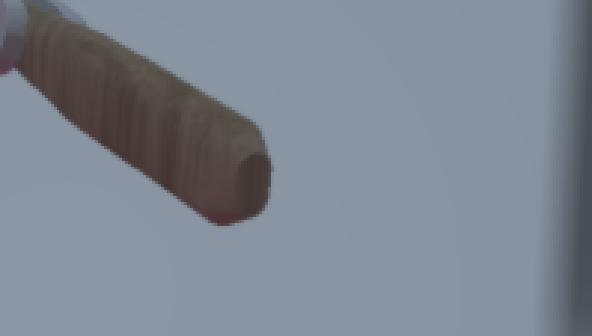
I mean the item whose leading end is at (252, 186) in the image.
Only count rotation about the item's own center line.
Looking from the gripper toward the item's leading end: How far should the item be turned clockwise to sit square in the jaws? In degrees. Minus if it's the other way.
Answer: -19
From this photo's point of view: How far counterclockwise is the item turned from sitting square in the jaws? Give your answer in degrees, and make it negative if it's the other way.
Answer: 19
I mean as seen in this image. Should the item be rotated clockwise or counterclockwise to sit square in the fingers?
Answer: clockwise
